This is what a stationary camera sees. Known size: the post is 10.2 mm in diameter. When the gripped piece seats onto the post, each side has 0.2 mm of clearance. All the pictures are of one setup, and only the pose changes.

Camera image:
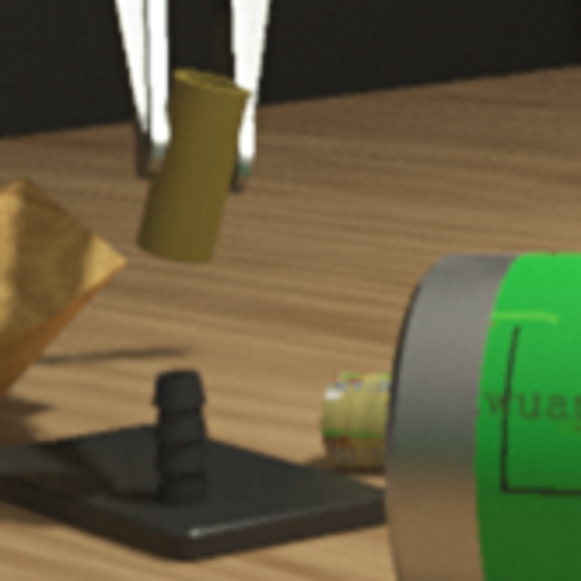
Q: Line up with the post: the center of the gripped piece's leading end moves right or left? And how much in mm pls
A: Left, 0.3 mm
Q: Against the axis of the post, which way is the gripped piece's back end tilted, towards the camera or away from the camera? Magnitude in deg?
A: Towards, 4°
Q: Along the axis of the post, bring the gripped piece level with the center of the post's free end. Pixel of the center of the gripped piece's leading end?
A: (179,374)
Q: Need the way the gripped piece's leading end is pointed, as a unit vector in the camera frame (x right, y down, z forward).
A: [-0.23, 0.96, 0.15]

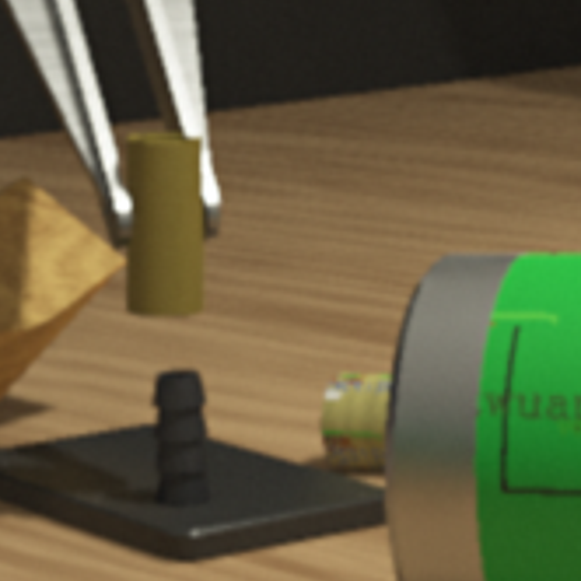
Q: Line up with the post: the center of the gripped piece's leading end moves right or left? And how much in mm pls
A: Right, 1.8 mm
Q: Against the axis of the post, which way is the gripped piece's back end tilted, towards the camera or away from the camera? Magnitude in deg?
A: Away, 1°
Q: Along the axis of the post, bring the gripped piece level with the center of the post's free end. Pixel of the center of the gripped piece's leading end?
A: (167,367)
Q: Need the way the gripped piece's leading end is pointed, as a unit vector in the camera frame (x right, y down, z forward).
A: [0.00, 1.00, 0.09]

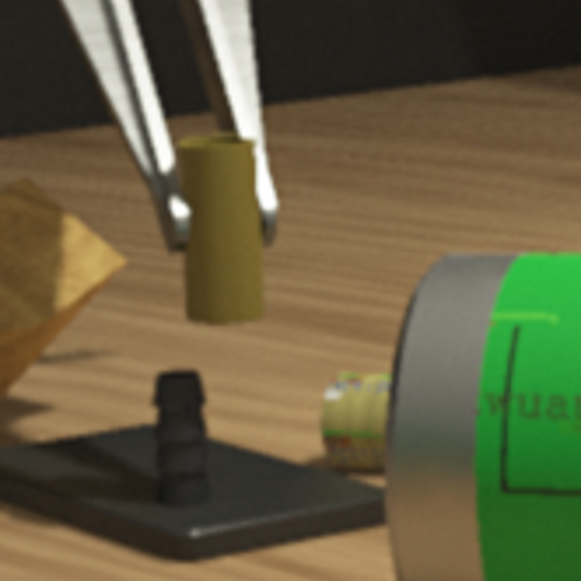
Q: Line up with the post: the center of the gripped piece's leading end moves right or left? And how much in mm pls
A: Left, 9.0 mm
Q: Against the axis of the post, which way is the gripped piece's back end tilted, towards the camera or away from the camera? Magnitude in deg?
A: Towards, 2°
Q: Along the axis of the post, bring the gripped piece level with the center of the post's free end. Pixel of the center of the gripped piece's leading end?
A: (228,374)
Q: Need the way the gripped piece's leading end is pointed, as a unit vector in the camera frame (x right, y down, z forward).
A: [0.04, 0.99, 0.14]

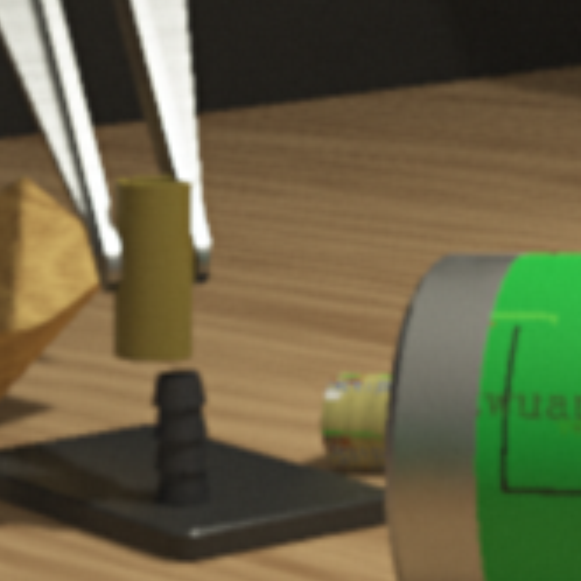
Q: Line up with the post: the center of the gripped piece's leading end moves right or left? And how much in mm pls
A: Right, 4.3 mm
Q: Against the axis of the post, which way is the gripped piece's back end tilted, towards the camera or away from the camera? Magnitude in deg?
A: Away, 1°
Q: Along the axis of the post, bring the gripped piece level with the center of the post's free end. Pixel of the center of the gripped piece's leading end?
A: (153,373)
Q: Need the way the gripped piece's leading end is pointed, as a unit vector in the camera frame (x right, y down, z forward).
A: [-0.02, 1.00, 0.08]

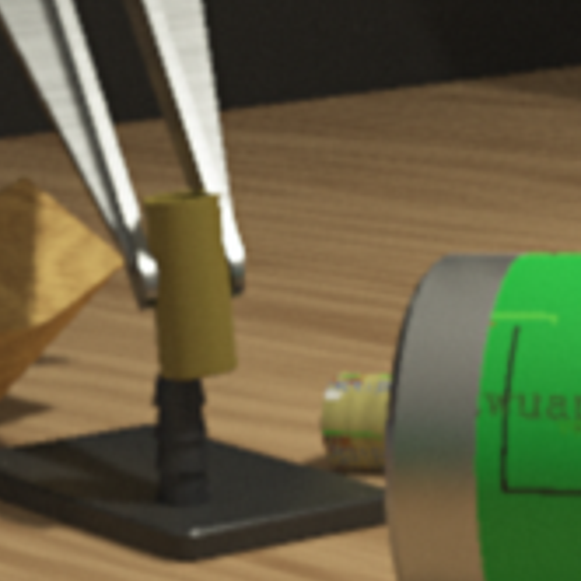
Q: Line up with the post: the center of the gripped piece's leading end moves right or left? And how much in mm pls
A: Left, 3.8 mm
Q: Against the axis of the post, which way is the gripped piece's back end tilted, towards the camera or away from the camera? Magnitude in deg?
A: Towards, 1°
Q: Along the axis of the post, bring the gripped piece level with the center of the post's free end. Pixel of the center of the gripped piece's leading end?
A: (198,373)
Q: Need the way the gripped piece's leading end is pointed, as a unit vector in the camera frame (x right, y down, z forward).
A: [0.09, 0.99, 0.12]

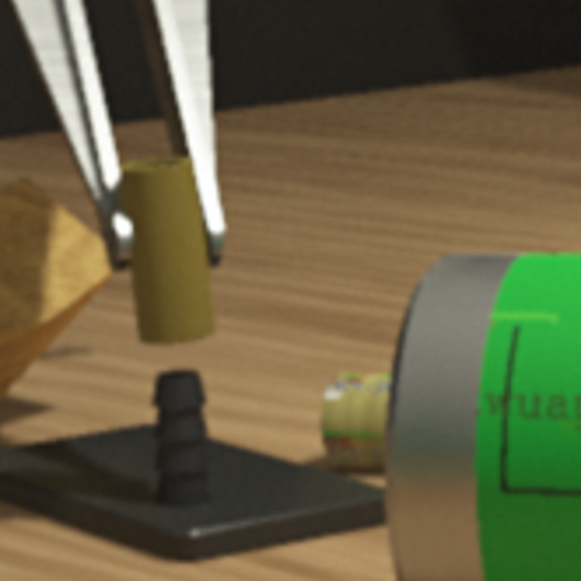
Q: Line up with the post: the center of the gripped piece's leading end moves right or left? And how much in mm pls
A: Left, 0.2 mm
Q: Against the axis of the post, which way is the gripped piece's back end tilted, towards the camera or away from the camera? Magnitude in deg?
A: 0°
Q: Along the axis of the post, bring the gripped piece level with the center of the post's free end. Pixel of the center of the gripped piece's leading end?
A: (179,368)
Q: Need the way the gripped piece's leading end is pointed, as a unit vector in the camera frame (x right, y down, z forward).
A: [0.11, 0.99, 0.11]
